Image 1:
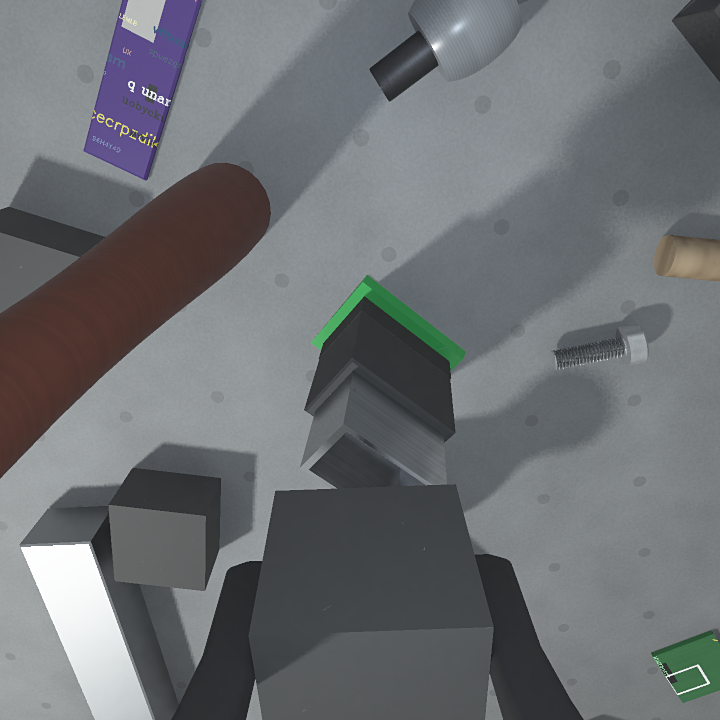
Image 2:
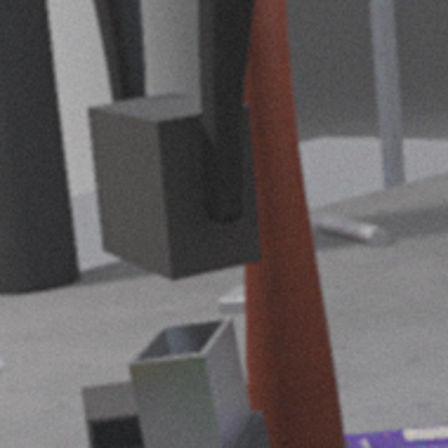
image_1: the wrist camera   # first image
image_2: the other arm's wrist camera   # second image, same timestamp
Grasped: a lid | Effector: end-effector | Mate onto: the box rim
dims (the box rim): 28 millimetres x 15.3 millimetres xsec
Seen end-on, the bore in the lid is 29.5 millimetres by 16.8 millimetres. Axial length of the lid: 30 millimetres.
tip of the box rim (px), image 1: [373, 481]
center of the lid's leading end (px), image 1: [366, 528]
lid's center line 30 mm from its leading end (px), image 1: [372, 678]
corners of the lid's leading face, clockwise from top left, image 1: [275, 489], [455, 483], [451, 564], [284, 570]
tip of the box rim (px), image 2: [182, 339]
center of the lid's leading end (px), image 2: [179, 256]
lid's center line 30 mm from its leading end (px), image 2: [164, 107]
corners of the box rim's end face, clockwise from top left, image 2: [162, 325], [232, 316], [203, 354], [127, 364]
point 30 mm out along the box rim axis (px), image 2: [152, 194]
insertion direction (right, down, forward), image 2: [0.21, 0.96, 0.20]
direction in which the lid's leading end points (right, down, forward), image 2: [0.11, 0.96, 0.27]
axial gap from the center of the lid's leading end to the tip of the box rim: 16.4 mm
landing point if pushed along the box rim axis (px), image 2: [194, 335]
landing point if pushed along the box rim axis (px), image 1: [372, 470]
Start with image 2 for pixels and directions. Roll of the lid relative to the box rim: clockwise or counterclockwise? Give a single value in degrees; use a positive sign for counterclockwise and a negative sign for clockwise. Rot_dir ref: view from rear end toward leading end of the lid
40
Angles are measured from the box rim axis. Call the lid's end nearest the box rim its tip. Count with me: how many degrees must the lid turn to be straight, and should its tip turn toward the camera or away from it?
4 degrees, toward the camera.
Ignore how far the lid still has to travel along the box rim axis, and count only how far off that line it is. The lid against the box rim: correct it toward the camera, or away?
toward the camera
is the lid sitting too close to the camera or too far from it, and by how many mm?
too far from the camera, 1.4 mm
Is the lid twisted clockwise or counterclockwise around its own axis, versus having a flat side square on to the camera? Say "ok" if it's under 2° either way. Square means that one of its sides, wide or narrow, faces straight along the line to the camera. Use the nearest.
counterclockwise
